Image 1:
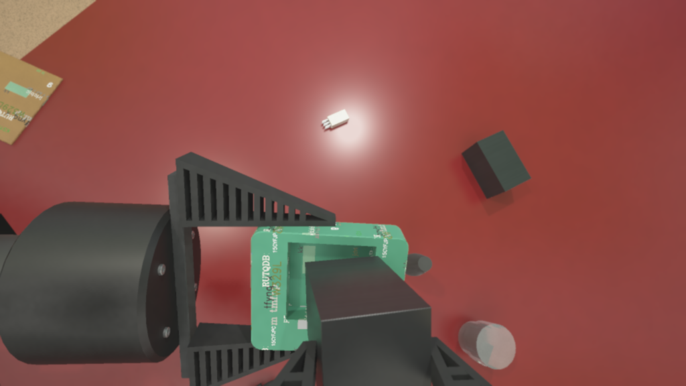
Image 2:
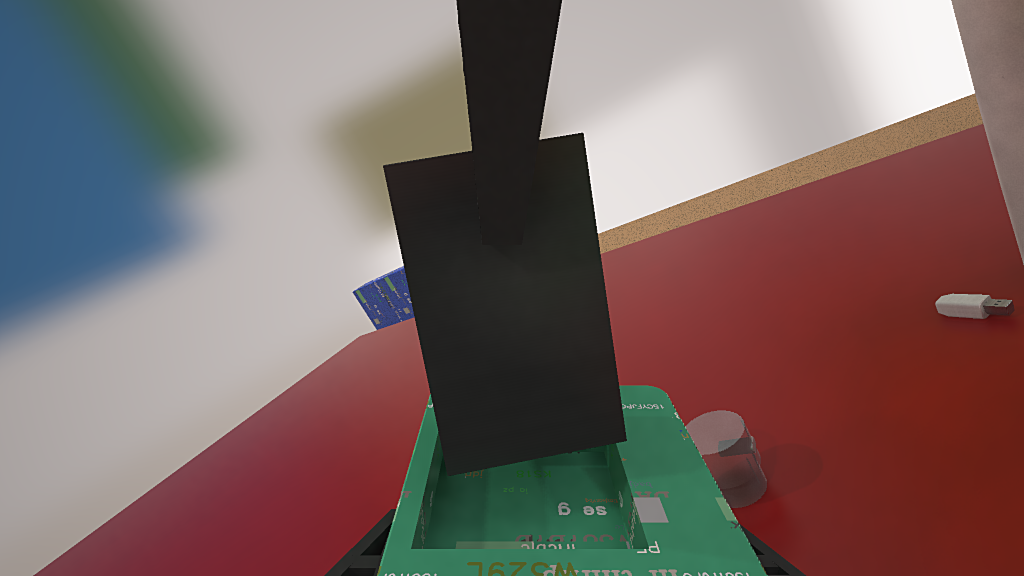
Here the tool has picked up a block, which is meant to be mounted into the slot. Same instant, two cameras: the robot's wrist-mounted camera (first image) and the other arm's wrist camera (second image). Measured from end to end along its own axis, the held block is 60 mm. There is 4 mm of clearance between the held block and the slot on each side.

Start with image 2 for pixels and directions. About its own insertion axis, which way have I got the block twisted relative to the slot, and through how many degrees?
Counterclockwise, through 4.2 degrees.
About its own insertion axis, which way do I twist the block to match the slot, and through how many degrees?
Clockwise, through 4.2 degrees.
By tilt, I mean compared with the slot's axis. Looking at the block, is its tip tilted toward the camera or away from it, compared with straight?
toward
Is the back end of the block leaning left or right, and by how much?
Left, 10.8°
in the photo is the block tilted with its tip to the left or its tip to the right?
right
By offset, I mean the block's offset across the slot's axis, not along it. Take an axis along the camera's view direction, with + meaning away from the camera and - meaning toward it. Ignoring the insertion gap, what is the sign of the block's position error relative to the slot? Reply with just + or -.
+
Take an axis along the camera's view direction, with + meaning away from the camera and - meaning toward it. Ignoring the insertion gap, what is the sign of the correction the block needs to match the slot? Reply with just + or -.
-
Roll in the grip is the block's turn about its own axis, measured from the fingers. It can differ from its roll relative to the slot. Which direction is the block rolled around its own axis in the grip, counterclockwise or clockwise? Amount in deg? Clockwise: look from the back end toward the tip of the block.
0.8° counterclockwise
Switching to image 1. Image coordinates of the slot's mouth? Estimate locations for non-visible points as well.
(330, 283)
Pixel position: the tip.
(343, 294)
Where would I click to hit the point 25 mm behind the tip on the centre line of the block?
(354, 317)
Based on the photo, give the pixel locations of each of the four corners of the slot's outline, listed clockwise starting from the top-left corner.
(287, 242), (376, 246), (368, 322), (285, 319)
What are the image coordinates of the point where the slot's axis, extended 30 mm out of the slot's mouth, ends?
(329, 320)
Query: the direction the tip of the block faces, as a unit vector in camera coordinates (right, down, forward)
[-0.21, -0.09, 0.97]
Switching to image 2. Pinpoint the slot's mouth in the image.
(527, 469)
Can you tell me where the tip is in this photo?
(529, 420)
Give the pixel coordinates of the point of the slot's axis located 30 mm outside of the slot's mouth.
(530, 349)
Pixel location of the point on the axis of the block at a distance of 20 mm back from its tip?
(515, 338)
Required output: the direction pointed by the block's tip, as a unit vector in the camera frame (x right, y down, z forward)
[0.16, 0.97, 0.17]
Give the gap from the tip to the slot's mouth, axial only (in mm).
8.5
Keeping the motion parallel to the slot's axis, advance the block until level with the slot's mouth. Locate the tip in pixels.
(528, 451)
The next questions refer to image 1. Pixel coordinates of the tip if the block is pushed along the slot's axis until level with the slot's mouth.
(342, 285)
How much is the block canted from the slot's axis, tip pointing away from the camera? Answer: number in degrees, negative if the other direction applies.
9.8
